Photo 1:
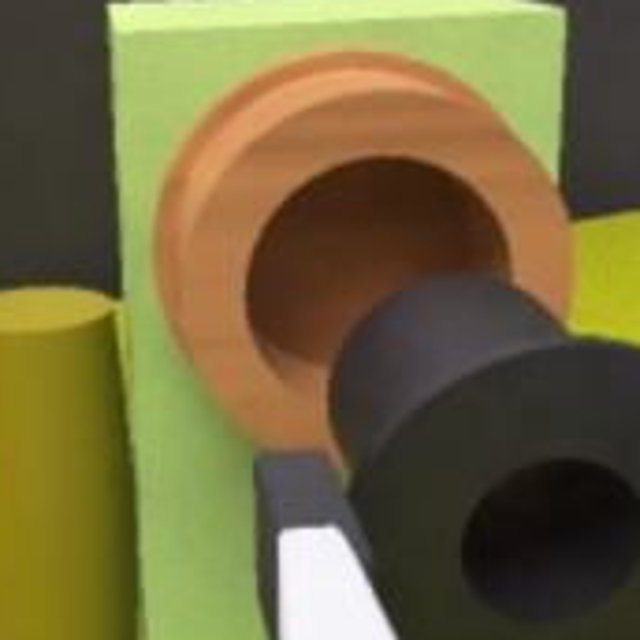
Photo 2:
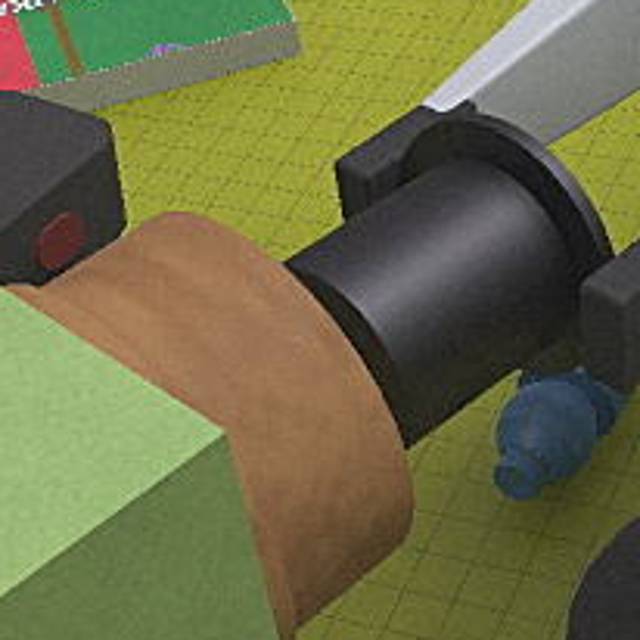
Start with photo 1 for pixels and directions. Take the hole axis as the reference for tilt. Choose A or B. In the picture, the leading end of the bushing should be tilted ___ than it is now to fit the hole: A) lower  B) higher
A
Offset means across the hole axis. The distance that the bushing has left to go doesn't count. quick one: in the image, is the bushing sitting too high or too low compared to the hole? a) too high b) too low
b
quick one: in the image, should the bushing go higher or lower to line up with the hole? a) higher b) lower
a
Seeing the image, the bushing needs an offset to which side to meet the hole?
The left
